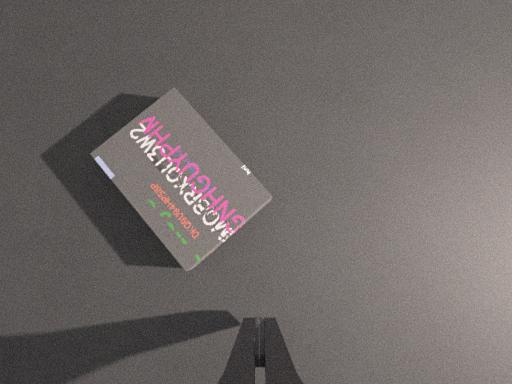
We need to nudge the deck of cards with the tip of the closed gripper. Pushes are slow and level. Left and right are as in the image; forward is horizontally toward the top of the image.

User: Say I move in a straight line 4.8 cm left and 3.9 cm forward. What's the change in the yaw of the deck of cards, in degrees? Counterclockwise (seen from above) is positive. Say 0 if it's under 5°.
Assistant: -17

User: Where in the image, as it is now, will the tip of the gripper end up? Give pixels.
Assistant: [173, 249]
